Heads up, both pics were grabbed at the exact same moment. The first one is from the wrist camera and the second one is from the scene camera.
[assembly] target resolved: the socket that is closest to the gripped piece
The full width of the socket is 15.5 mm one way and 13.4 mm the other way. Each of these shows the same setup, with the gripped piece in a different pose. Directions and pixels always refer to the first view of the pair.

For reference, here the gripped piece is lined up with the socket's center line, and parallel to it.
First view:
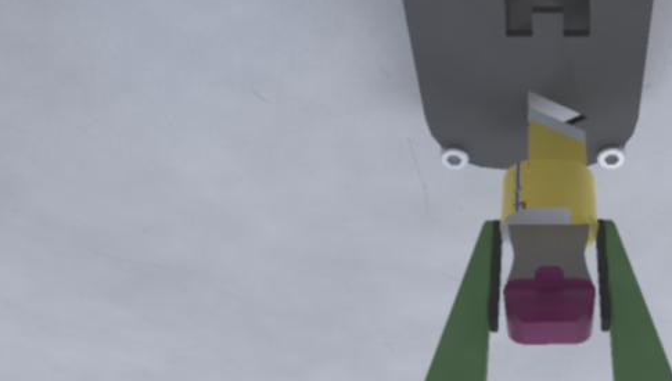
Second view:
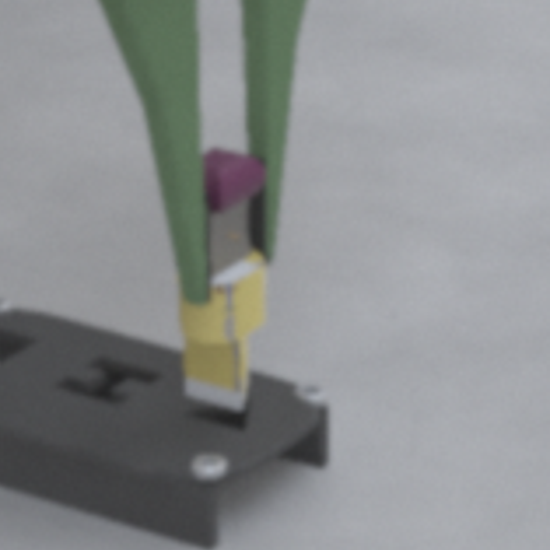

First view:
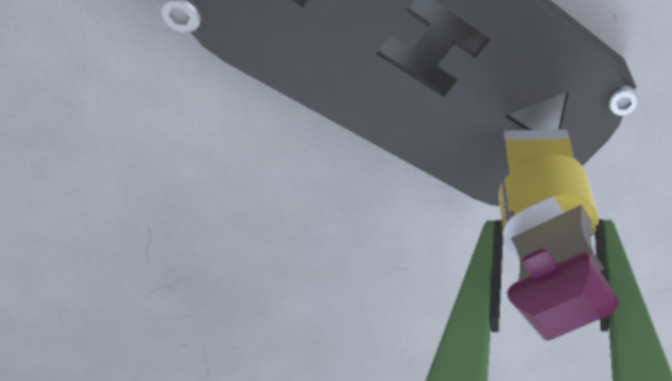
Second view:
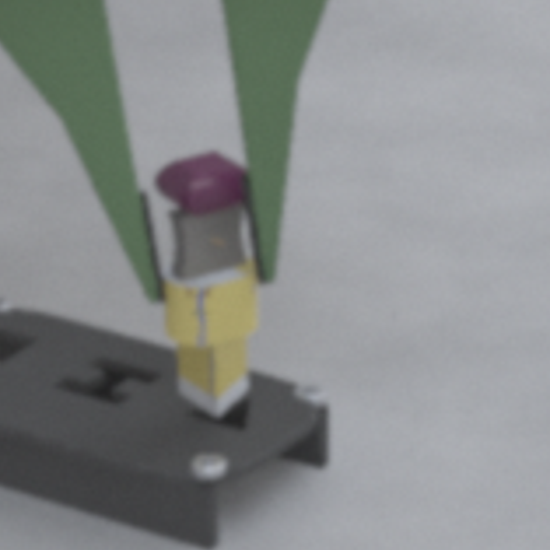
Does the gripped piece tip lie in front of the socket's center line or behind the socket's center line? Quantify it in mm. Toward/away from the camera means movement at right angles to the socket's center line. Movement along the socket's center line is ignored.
Behind, 2.7 mm

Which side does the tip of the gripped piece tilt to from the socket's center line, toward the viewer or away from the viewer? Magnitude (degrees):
0 degrees

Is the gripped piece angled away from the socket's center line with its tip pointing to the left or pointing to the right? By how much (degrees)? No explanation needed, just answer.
0 degrees

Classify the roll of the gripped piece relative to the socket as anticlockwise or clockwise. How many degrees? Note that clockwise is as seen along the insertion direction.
Clockwise, 22 degrees

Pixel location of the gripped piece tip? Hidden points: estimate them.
(534, 144)

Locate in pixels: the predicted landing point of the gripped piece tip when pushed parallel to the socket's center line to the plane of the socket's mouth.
(532, 132)

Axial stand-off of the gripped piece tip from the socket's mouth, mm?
4.9 mm

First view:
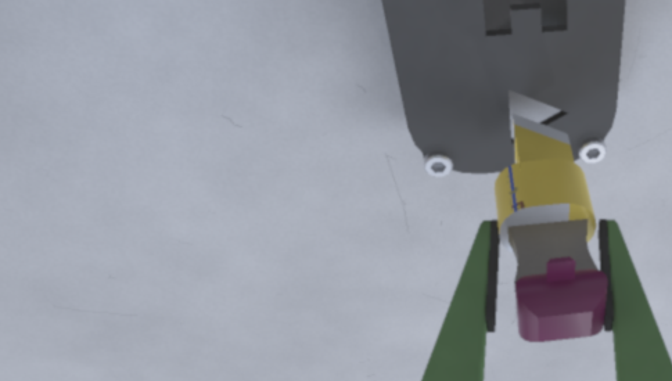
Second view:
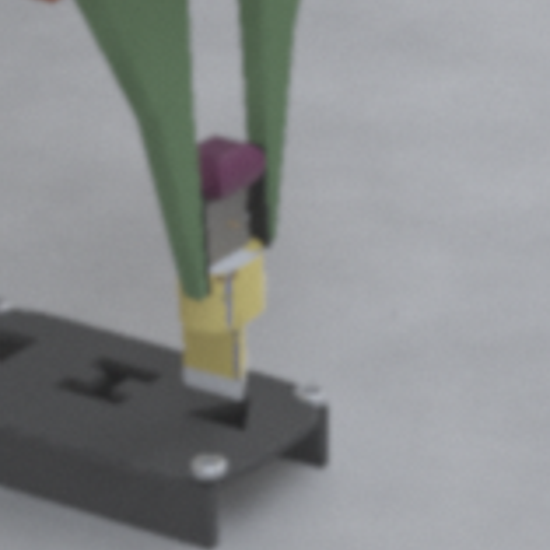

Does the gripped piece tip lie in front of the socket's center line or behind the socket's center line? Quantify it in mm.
Behind, 0.1 mm

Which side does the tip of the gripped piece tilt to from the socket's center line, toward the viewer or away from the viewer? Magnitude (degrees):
0 degrees

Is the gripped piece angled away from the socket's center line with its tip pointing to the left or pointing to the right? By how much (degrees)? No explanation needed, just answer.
0 degrees

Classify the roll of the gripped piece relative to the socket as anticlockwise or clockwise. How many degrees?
0 degrees

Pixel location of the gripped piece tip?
(531, 136)

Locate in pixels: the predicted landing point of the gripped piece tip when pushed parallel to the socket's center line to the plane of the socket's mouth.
(528, 117)

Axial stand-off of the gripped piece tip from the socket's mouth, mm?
6.9 mm

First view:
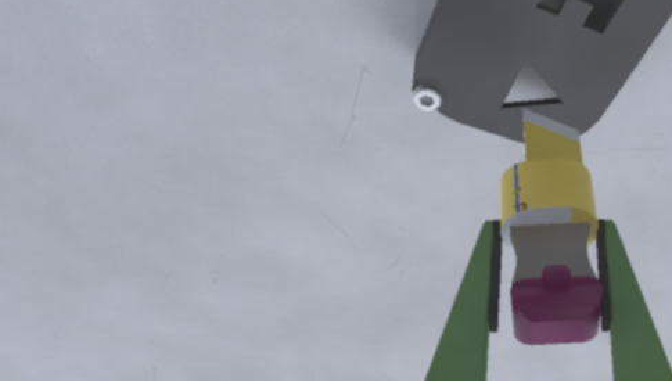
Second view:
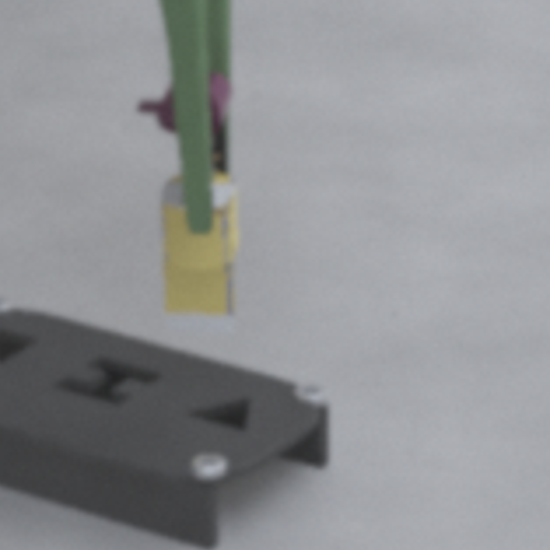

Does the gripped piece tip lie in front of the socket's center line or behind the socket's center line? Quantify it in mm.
In front, 4.1 mm

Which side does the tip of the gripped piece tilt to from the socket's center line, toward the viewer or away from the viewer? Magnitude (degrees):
0 degrees

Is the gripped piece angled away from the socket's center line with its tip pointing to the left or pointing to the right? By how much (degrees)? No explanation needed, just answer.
0 degrees

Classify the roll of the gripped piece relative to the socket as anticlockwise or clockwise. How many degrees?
Anticlockwise, 26 degrees

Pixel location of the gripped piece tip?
(542, 131)

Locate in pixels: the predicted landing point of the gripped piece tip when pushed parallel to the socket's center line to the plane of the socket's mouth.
(537, 76)

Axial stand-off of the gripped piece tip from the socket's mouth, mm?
19.2 mm

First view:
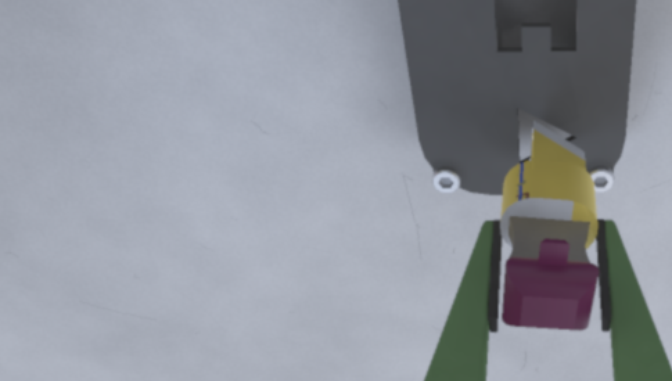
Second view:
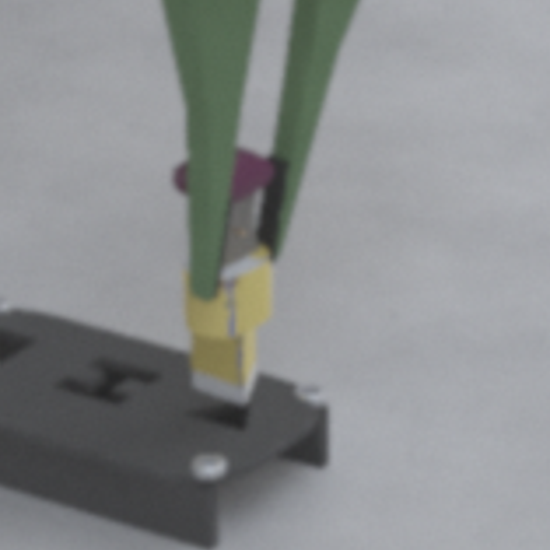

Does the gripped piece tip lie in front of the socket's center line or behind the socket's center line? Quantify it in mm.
In front, 0.2 mm

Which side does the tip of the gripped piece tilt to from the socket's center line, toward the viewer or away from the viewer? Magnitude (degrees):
0 degrees

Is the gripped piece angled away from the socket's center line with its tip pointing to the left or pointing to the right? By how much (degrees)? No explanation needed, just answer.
0 degrees

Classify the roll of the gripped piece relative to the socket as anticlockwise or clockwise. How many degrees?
Clockwise, 6 degrees

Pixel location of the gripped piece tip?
(549, 147)

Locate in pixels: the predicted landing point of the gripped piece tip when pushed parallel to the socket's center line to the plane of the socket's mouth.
(549, 137)

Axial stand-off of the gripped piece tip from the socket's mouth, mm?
4.4 mm

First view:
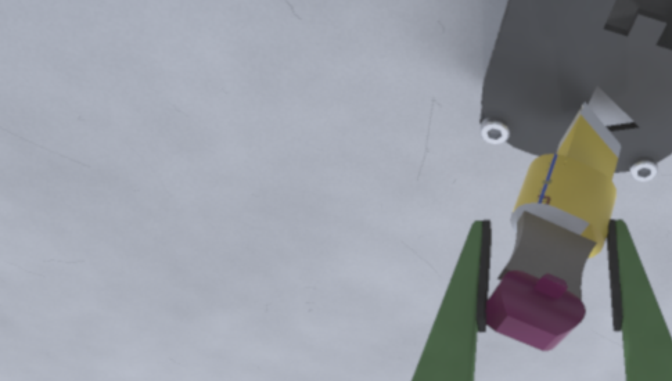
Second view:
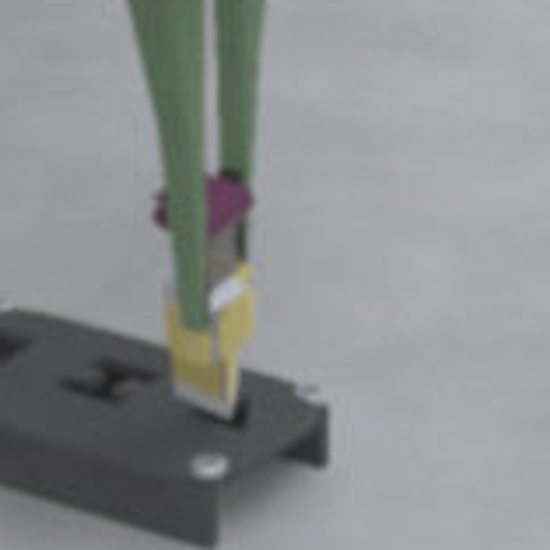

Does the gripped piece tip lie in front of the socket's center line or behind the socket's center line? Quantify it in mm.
In front, 1.5 mm

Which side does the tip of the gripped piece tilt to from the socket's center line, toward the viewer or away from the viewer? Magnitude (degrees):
Toward, 2 degrees

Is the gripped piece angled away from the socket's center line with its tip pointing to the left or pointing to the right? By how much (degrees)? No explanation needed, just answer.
Right, 13 degrees

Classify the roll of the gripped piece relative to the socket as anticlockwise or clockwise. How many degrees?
Clockwise, 4 degrees

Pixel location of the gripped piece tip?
(588, 129)

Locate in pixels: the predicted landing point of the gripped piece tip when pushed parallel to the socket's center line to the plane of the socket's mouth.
(588, 112)

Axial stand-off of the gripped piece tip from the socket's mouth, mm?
5.4 mm
